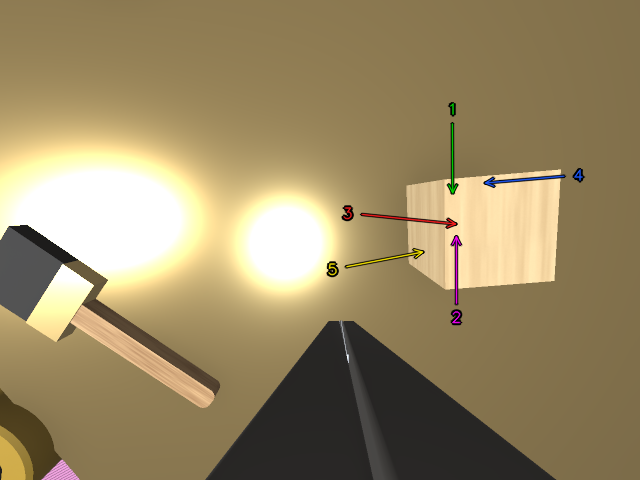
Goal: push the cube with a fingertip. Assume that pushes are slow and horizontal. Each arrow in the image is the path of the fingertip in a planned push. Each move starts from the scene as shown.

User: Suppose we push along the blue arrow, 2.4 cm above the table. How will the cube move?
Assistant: It slides, and turns counterclockwise by about 30° (seen from above).

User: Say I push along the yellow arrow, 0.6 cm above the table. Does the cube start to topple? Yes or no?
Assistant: No
